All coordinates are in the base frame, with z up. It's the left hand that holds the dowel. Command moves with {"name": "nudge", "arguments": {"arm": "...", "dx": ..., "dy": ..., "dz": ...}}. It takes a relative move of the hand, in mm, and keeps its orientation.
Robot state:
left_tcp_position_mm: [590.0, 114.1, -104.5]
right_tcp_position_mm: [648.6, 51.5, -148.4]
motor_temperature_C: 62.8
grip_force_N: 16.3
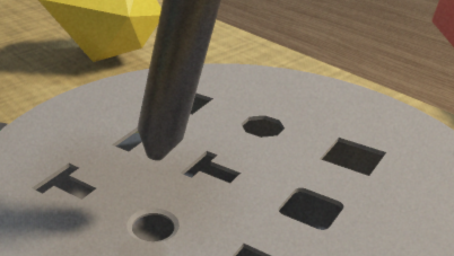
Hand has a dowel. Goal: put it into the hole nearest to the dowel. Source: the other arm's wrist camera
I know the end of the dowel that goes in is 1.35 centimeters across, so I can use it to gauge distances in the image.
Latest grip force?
16.3 N

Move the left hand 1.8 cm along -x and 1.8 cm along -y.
{"name": "nudge", "arguments": {"arm": "left", "dx": -18.0, "dy": -18.0, "dz": 0.0}}
